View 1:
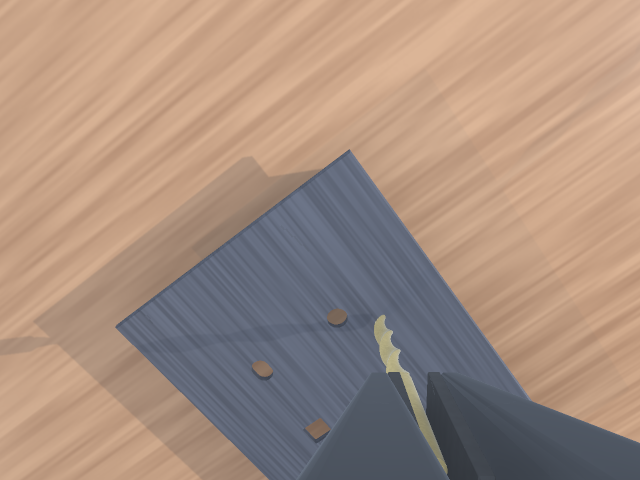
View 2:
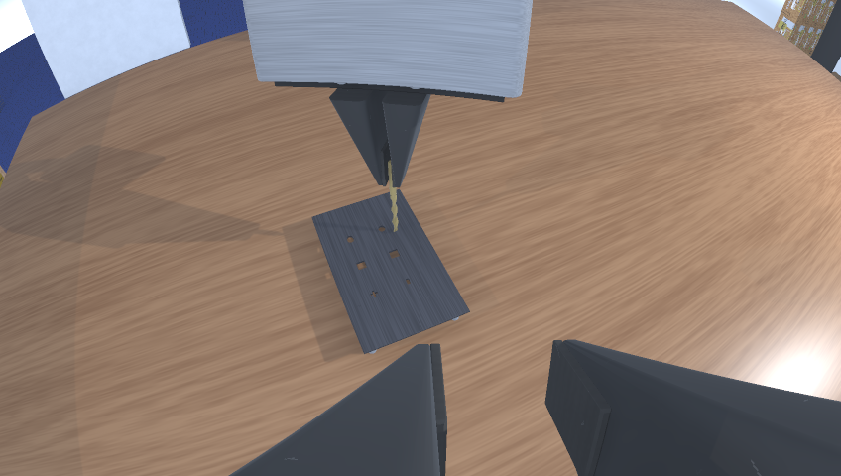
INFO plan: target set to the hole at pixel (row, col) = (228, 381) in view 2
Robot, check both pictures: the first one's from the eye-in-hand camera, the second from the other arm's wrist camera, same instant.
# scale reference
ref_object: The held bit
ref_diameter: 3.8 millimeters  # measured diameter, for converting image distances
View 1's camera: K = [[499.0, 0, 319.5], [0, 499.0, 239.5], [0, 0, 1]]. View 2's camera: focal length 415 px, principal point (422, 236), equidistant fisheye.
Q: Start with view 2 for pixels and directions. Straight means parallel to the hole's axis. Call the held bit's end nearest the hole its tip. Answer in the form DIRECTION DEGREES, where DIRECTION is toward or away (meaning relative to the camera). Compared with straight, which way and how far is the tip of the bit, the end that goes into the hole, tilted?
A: toward 8
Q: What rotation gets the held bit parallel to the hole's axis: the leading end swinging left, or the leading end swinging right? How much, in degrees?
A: Left, 1°
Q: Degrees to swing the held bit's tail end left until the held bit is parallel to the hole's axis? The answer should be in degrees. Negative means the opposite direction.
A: -1
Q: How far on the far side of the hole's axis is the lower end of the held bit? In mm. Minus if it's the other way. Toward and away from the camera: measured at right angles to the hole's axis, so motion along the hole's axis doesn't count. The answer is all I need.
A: -3.1
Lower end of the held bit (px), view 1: (379, 321)
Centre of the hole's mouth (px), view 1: (337, 318)
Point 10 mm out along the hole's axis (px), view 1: (341, 341)
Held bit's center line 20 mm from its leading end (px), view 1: (393, 361)
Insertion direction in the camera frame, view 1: [-0.06, -0.30, 0.95]
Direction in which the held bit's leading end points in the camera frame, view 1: [0.00, -0.18, 0.98]
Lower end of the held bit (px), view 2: (395, 230)
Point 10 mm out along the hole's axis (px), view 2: (380, 218)
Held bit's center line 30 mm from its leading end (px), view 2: (393, 191)
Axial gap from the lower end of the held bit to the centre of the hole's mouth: 1.5 mm
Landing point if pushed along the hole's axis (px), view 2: (395, 231)
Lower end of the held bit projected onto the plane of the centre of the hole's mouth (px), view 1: (378, 318)
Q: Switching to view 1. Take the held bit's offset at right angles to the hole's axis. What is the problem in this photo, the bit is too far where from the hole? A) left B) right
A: B
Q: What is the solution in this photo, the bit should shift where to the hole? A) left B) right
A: A
